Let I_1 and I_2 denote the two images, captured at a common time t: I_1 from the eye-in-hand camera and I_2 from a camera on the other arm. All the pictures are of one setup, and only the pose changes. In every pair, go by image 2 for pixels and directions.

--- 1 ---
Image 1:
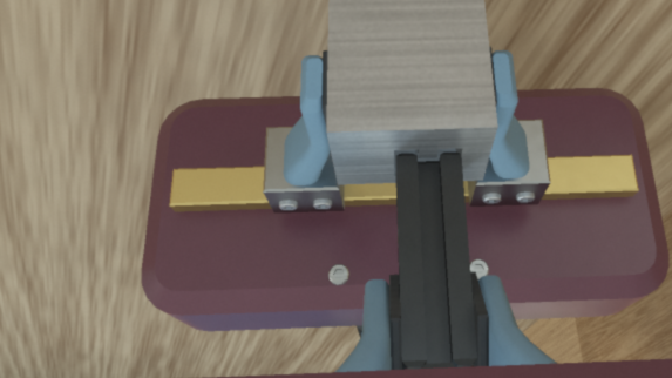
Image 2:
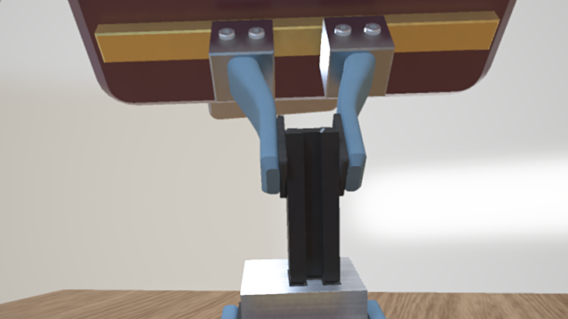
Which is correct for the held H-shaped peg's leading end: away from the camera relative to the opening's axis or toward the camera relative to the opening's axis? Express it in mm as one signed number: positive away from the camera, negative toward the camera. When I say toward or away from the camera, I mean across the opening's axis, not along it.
0.0
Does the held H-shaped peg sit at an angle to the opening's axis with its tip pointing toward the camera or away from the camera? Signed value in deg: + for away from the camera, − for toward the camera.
0
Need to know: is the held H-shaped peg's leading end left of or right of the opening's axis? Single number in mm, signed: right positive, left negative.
0.0
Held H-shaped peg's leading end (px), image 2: (312, 276)
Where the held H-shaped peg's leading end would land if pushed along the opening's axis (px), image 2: (312, 276)

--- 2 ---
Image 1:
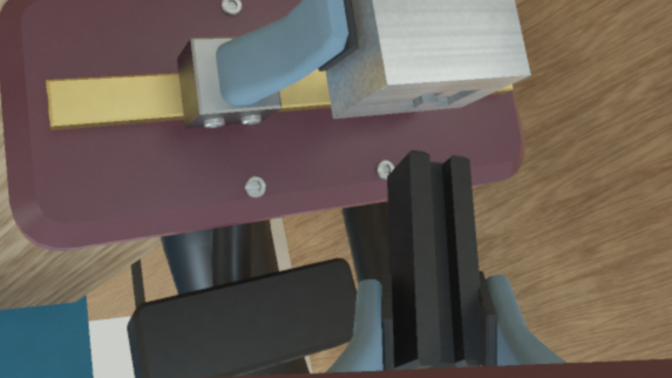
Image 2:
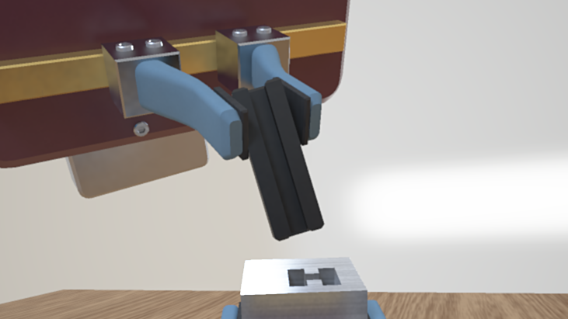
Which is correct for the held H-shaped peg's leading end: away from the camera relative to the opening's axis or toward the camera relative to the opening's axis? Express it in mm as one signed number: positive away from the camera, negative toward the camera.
-2.1
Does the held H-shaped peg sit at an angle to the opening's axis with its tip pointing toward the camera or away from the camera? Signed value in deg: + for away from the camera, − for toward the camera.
-11
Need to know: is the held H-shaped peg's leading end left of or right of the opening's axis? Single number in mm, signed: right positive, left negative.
-3.2
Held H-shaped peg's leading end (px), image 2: (298, 234)
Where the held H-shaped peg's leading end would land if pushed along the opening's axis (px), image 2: (299, 280)

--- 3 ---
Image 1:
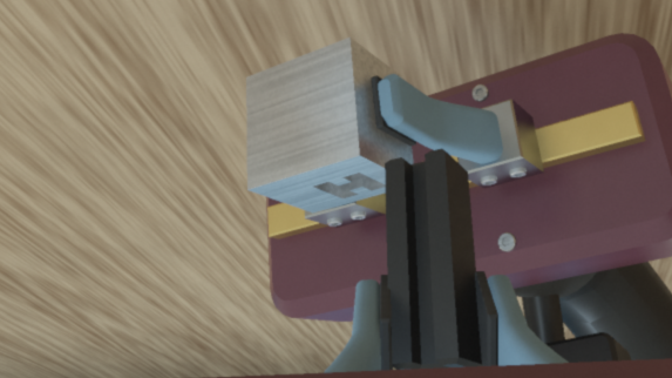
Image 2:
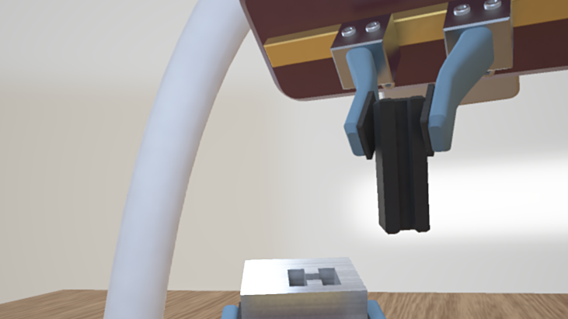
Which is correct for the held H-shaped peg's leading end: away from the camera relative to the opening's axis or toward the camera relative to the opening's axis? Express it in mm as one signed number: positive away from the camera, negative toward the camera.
20.7
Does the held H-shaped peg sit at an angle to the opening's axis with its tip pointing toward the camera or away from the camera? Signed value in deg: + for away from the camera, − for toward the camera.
-3
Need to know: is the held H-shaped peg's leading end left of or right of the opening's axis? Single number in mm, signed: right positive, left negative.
22.4
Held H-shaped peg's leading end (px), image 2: (403, 229)
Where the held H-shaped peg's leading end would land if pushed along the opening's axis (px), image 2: (403, 252)

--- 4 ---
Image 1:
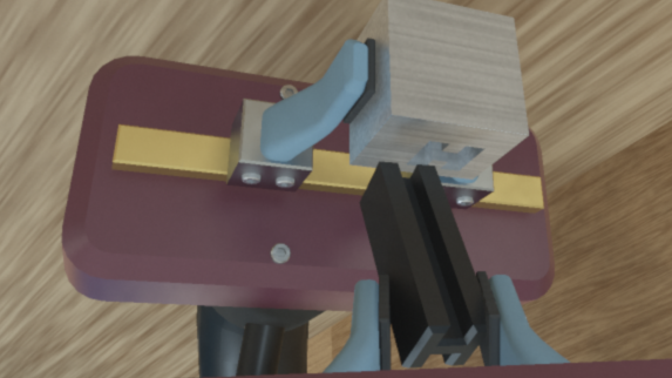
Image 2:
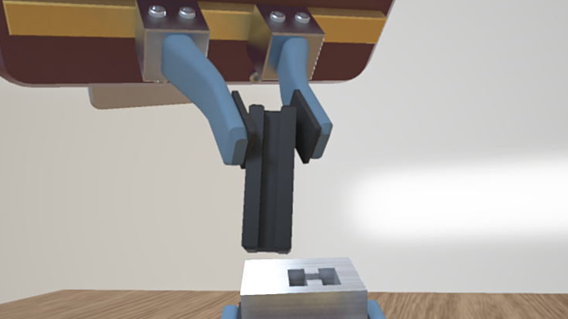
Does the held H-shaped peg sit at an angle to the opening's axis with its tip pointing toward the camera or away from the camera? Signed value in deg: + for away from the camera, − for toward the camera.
-22
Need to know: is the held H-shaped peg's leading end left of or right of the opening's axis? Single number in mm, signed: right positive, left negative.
-10.7
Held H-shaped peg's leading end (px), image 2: (267, 252)
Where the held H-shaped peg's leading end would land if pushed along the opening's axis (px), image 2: (267, 278)

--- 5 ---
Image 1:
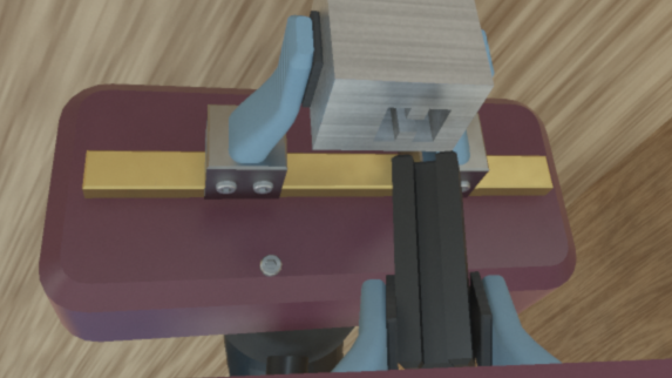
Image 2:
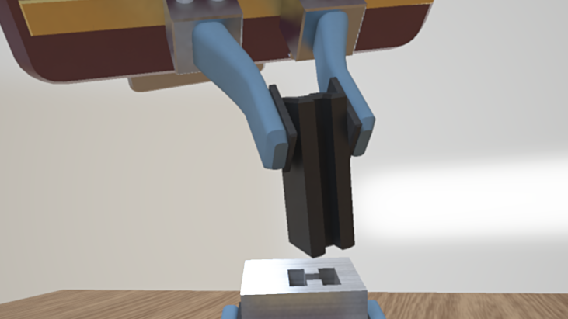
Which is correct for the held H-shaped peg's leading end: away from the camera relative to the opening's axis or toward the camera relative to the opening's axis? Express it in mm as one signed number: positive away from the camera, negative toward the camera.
-0.3
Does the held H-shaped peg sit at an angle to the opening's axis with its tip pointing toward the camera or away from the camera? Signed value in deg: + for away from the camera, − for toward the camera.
6
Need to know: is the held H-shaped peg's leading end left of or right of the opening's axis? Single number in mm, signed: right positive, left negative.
2.1
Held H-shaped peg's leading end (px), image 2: (321, 246)
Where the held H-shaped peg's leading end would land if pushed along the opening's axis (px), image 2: (321, 277)
